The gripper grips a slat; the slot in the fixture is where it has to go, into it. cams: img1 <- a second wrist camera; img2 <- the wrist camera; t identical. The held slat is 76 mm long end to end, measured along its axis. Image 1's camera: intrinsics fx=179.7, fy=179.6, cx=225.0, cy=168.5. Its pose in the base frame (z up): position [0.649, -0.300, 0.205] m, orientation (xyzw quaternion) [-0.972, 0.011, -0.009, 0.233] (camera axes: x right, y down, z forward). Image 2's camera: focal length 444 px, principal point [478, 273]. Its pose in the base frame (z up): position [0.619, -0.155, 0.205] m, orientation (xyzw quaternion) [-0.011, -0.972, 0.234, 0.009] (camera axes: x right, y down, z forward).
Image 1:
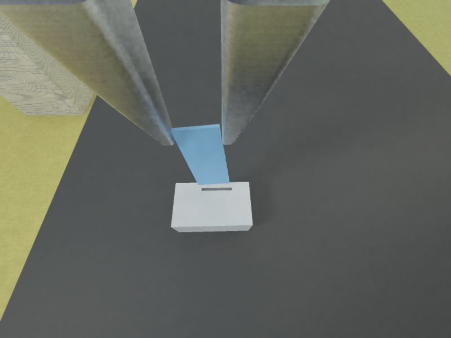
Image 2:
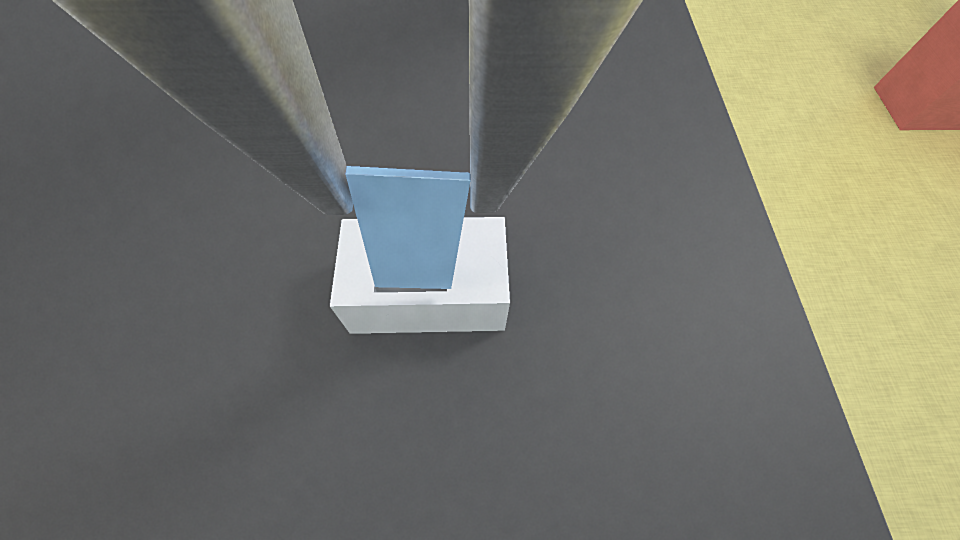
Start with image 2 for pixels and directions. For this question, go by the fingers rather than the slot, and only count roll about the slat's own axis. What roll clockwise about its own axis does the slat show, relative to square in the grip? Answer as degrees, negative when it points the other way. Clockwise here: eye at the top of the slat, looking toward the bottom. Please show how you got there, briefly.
Across its bottom, its midline runs from [375, 284] to [451, 286]
Square in the fingers, that would run from [375, 284] to [451, 286]
So it's rolled about 0°
Answer: 0

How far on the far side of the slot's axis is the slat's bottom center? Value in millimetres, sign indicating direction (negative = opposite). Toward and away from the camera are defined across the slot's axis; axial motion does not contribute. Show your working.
Image 2: bottom at [413, 285], slot at [410, 288]
Image 1: bottom at [213, 183], slot at [216, 189]
Let g be the gap along the axis, d the offset away from image 2's camera, and s the offset to the right in image 2
s ≈ 1.6 mm
In image 2 it looks 1.0 mm out along the axis: 0.44 g + 0.9 d - 0.01 s = 1.0
In image 1 it looks 6.1 mm out along the axis: 0.35 g - 0.91 d - 0.2 s = 6.1
Solving: g = 9.4 mm, d = -3.5 mm
Answer: -3.5

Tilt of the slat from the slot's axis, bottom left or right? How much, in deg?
left, 5 degrees

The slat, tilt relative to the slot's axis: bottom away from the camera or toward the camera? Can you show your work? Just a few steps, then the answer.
If it were straight, the slat would be seen about 27° from end-on
It's seen about 21° from end-on
Its top leans 27 - 21 = 6° toward the camera, so its bottom points away from the camera
Answer: away
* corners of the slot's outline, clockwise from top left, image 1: [201, 188], [231, 187], [232, 190], [201, 190]
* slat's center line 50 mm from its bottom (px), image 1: [203, 152]
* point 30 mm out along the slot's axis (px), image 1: [215, 176]
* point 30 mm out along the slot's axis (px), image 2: [400, 254]
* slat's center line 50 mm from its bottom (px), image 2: [411, 225]
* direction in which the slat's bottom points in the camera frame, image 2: [-0.12, 0.39, 0.91]
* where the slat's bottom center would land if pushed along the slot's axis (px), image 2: [416, 294]
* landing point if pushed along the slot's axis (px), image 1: [214, 186]
